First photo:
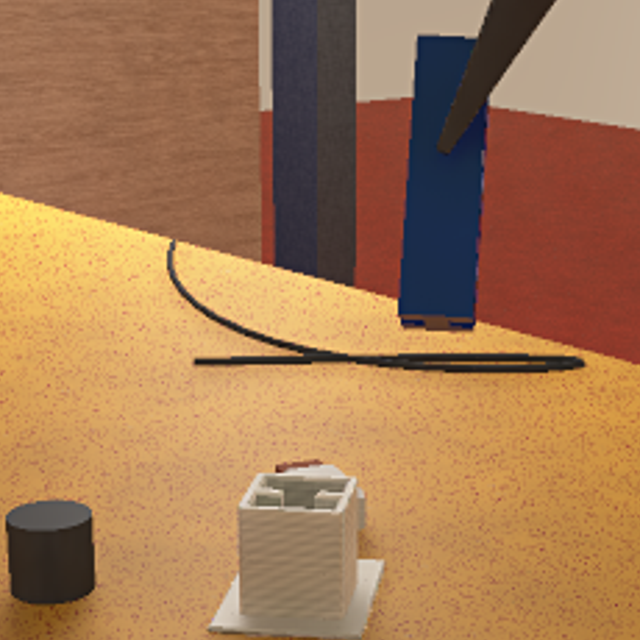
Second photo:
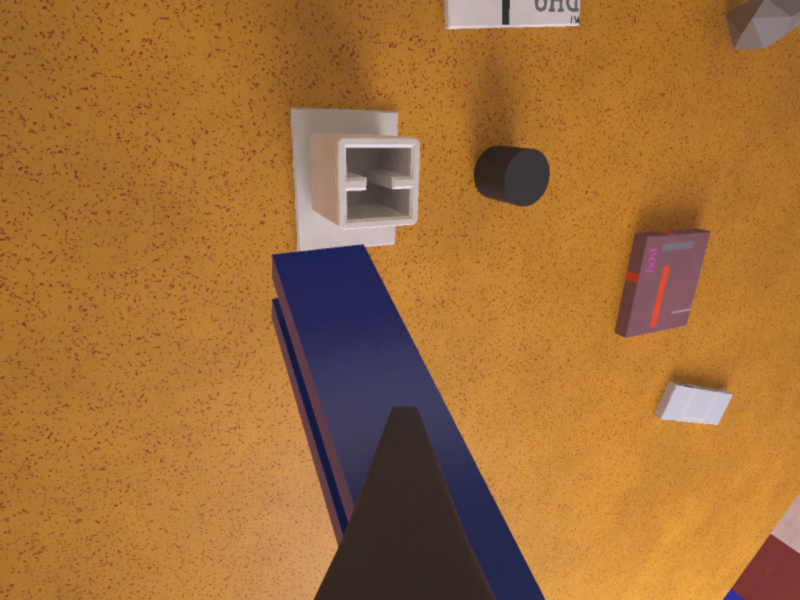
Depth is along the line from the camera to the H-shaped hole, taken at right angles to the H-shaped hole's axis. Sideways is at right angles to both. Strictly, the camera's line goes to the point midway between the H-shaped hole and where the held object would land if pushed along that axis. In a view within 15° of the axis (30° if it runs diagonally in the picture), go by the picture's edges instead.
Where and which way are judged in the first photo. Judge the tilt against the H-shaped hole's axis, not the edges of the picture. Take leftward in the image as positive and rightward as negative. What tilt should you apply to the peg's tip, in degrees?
-4°
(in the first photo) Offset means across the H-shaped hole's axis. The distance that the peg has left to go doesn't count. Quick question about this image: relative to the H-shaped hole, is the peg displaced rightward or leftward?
It's displaced rightward.
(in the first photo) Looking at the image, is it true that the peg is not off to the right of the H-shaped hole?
No
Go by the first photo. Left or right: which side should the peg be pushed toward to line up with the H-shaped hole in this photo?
left
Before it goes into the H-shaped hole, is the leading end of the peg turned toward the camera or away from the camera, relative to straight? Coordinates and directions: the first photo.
toward
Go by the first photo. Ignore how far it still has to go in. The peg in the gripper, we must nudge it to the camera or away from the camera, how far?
To the camera, 11.6 mm.
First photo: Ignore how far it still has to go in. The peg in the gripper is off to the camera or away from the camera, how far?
Away from the camera, 11.6 mm.
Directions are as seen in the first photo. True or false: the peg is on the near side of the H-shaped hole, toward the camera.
False
